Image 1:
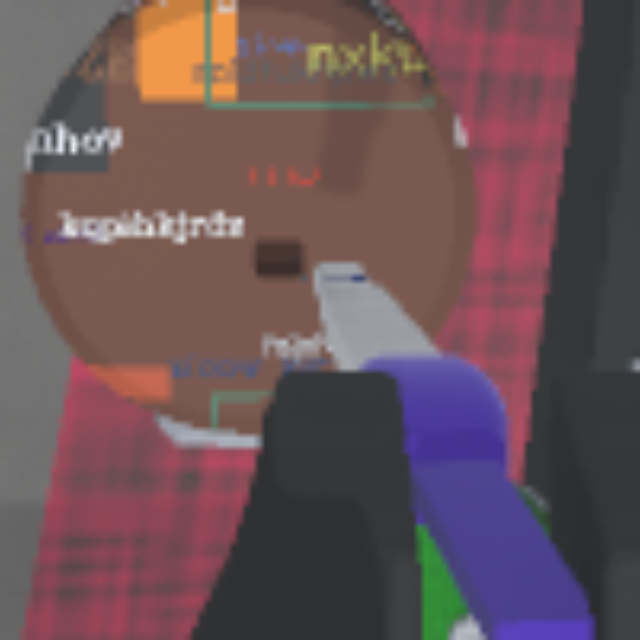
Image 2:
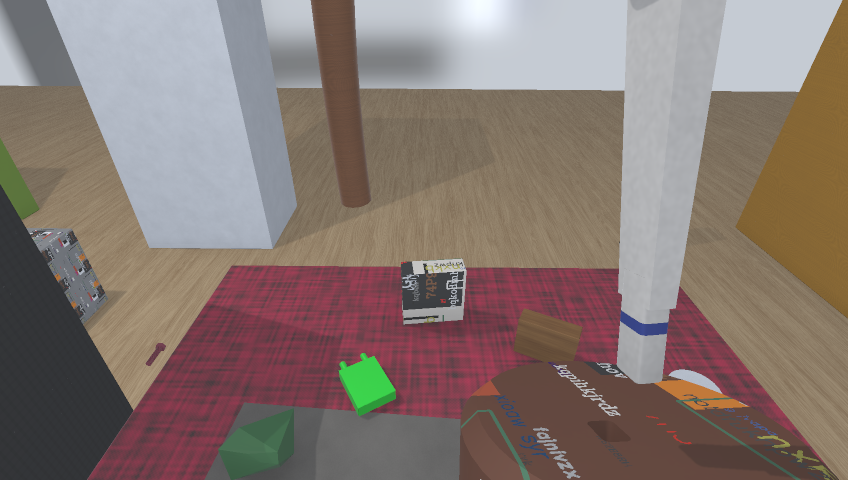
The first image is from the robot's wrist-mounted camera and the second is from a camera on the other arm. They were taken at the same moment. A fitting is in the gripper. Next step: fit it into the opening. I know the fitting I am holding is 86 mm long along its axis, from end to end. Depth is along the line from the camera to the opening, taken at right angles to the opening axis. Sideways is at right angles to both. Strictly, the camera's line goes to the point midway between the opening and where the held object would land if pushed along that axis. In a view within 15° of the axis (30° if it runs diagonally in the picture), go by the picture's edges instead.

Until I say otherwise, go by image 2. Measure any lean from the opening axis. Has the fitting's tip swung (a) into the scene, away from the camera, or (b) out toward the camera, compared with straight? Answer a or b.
a
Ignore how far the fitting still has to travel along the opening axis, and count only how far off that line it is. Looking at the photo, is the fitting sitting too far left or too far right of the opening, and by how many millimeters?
Too far right, 2.7 mm
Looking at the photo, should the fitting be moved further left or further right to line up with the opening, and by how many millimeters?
Further left, 2.7 mm
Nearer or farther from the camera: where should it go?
farther
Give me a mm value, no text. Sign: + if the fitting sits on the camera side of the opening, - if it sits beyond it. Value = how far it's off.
4.5
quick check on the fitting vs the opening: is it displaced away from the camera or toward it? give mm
toward the camera, 4.5 mm
